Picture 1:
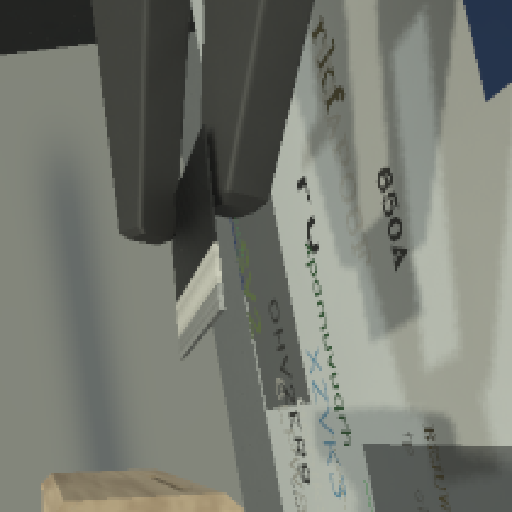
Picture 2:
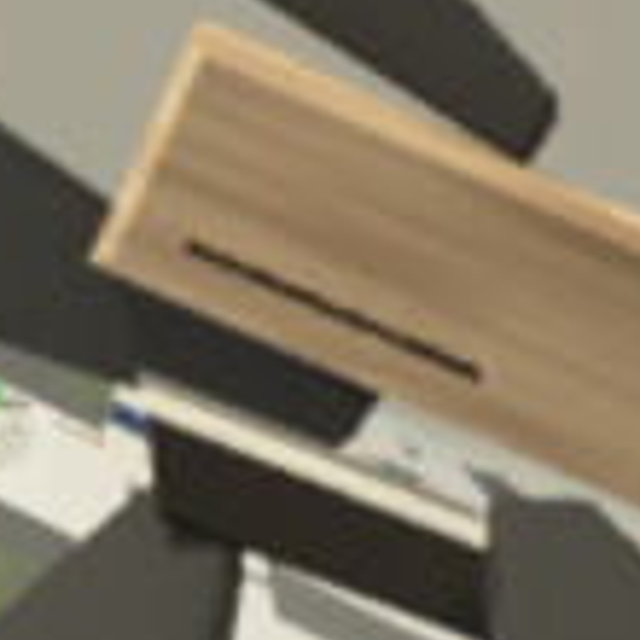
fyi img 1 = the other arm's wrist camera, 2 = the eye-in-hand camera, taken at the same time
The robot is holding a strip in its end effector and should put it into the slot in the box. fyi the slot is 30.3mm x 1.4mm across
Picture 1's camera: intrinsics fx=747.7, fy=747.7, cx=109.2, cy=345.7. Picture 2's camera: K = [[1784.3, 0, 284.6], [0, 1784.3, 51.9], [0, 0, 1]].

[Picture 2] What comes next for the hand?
Swing the strip's tail end 8° to the left and 3° toward the top of the picture, pivoting on its leading end. Shift the strip 2.5 mm to the right and 5.9 mm toward the top of the picture. Then push it straight in.

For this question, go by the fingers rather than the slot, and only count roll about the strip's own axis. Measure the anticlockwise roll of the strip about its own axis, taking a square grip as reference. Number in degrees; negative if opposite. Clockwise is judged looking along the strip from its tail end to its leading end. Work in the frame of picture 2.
-24
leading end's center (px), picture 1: [200, 337]
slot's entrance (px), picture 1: [166, 482]
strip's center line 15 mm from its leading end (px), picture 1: [192, 248]
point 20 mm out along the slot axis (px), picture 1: [160, 353]
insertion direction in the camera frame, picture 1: [0.04, 0.99, -0.10]
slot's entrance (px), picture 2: [335, 312]
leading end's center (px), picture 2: [308, 444]
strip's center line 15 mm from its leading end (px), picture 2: [336, 514]
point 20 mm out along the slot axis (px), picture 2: [339, 364]
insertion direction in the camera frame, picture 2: [0.01, -0.07, 1.00]
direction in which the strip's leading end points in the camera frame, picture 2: [-0.12, -0.12, 0.99]
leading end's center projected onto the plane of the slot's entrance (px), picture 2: [308, 375]
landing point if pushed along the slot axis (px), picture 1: [207, 480]
